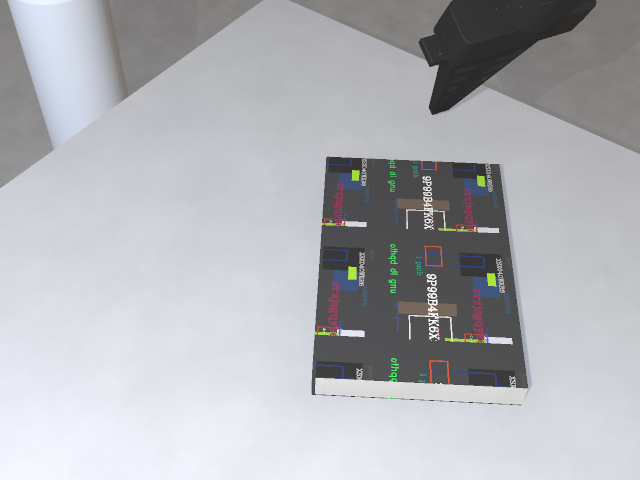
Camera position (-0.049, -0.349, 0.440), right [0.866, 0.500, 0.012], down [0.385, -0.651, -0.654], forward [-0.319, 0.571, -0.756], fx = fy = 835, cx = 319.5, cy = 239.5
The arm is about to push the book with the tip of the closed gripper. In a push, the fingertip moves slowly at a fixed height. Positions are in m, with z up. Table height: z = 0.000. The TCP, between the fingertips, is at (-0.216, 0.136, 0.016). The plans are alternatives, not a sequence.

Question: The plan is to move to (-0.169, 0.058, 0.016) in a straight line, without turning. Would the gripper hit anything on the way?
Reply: Yes.

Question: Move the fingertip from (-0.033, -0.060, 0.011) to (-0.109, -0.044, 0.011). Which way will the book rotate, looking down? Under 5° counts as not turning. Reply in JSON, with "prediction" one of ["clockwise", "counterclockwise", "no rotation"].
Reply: {"prediction": "clockwise"}

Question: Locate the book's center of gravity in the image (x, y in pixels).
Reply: (414, 268)

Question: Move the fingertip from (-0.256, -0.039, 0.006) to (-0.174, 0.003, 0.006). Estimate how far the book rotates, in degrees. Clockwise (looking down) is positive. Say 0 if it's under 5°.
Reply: 19

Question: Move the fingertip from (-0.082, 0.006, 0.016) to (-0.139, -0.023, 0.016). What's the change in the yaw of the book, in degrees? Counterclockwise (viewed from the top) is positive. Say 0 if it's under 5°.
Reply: -14

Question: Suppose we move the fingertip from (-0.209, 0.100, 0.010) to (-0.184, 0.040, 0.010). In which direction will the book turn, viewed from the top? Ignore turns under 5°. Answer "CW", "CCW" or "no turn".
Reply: no turn

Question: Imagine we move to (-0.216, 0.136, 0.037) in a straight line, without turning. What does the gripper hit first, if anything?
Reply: Nothing

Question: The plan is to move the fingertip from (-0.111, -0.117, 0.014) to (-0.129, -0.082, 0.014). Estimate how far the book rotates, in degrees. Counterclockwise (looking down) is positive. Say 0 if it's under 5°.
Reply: 0

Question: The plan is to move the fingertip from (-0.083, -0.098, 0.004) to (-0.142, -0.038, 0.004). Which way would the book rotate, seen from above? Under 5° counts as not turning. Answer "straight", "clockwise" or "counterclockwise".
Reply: straight

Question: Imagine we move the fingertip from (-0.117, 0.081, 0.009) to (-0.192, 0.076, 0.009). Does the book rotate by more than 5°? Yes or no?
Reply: Yes
